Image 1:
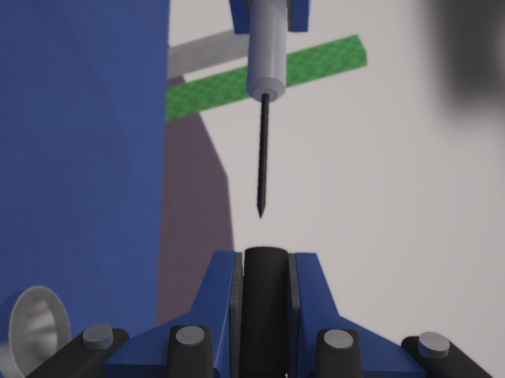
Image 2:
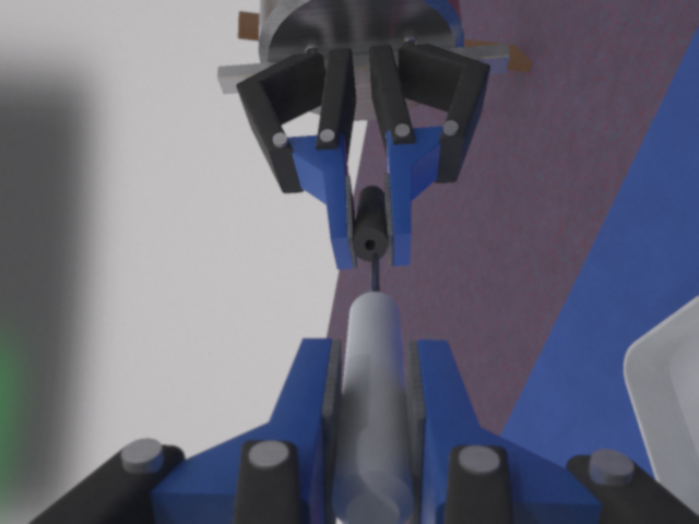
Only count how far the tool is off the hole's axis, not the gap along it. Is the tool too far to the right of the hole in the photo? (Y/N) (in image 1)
N

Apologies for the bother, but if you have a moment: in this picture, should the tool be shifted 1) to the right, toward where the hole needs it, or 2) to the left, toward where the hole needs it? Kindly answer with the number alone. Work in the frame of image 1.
1

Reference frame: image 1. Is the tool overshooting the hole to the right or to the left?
left

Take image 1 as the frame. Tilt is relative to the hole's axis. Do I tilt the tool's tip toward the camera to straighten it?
No.

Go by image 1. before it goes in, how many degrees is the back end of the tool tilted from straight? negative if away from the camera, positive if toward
-3°

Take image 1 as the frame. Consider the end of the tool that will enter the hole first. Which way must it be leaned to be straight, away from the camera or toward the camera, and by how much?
Away from the camera, 3°
